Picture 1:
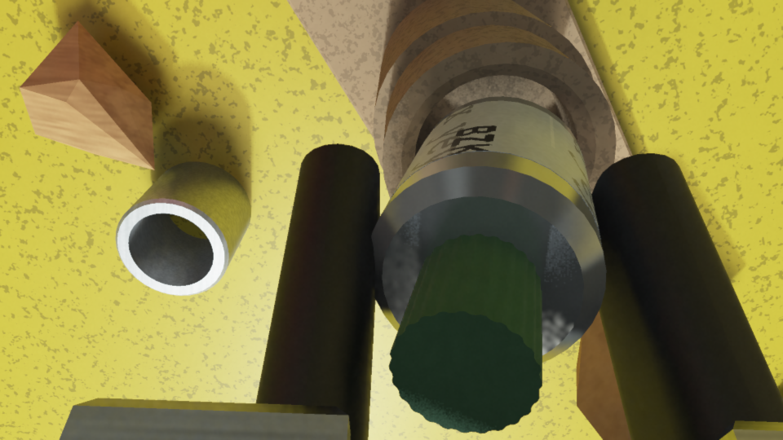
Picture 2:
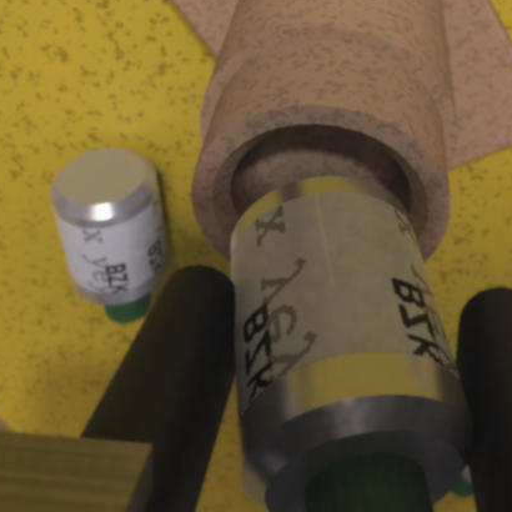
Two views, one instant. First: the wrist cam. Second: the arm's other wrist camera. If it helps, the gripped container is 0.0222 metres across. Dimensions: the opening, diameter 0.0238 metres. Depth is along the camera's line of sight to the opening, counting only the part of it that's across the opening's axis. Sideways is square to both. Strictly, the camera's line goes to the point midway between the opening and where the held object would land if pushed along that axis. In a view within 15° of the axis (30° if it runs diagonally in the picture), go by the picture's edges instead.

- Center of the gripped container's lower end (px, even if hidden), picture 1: (499, 172)
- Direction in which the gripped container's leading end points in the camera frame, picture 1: [0.24, -0.41, 0.88]
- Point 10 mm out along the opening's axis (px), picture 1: (509, 189)
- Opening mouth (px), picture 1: (497, 161)

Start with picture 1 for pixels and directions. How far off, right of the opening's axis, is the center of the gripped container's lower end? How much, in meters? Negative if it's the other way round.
-0.0004

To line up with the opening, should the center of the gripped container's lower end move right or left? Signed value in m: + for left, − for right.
-0.0004
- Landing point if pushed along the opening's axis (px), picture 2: (321, 208)
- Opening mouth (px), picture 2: (319, 209)

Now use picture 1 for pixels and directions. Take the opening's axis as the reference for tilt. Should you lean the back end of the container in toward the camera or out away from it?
away

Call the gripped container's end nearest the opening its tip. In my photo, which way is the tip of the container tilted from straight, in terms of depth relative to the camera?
Away from the camera
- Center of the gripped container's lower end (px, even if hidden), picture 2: (319, 230)

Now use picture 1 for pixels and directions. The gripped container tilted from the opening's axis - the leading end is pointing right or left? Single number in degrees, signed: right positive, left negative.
+10
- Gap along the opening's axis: 0.0039 m
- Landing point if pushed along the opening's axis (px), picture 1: (495, 162)
